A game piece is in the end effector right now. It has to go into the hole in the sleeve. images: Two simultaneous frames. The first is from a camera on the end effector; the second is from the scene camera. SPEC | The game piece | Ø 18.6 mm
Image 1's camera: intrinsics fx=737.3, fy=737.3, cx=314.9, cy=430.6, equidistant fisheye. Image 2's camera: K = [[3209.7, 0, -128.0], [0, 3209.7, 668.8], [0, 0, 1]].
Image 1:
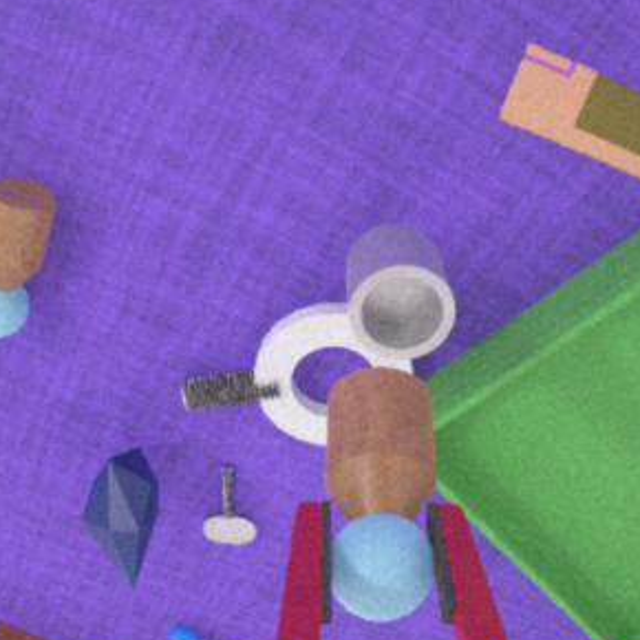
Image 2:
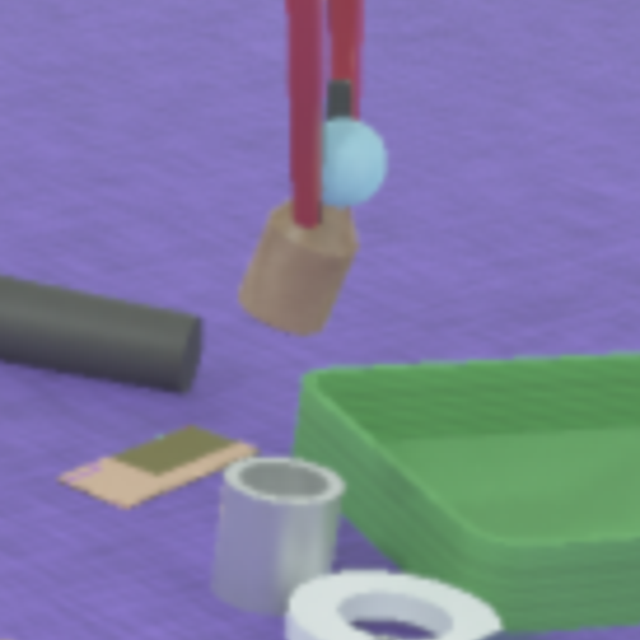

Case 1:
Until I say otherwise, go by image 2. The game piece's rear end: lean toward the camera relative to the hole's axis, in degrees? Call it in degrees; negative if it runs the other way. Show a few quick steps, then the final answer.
If it were straight, the game piece would be seen about 71° from end-on
It's seen about 66° from end-on
Its rear end leans 71 - 66 = 5° toward the camera, so its leading end points away from the camera
Final answer: 5
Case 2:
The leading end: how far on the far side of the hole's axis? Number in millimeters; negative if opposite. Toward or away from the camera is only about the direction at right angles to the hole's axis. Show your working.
Image 2: leading end at x=280, y=311, hole at x=283, y=480
Image 1: leading end at x=379, y=399, hole at x=402, y=314
Let g be the gap along the axis, d the offset away from image 2's camera, and s the offset to the right in image 2
s ≈ -5.1 mm
In image 2 it looks 32.9 mm out along the axis: 0.93 g + 0.37 d = 32.9
In image 1 it looks -6.6 mm across the axis (right is positive): 1.0 d + 0.06 s = -6.6
Solving: g = 37.9 mm, d = -6.3 mm
Final answer: -6.3
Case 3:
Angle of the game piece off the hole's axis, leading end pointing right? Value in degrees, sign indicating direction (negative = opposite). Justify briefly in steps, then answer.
Leading end at x=280, y=311
30 mm back along its center line: x=335, y=178
If it were straight, that would be at x=299, y=165
The difference has a component of 38.0 px right
At about 5.22 px/mm, that's 38.0 / 5.22 = 7.3 mm
Its rear end leans asin(7.3 / 30) = 14° that way, so its leading end points left
Final answer: -14
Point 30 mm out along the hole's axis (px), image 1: x=415, y=389
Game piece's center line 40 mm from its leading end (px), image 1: x=381, y=605
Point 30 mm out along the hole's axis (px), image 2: x=302, y=341
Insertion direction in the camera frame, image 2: [-0.07, 0.90, 0.44]
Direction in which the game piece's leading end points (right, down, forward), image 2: [-0.29, 0.79, 0.54]
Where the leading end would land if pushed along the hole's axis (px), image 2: x=257, y=488
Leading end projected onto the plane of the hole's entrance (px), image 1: x=369, y=301
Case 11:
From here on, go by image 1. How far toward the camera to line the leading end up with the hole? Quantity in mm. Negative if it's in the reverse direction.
-4.4
